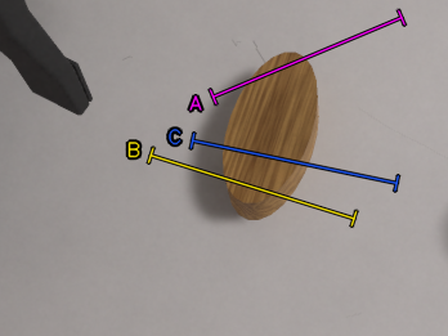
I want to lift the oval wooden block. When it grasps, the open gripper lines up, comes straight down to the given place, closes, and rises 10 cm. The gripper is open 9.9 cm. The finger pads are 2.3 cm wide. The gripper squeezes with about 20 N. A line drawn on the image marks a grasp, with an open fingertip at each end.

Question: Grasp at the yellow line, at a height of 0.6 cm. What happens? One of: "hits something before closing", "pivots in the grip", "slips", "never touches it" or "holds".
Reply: holds
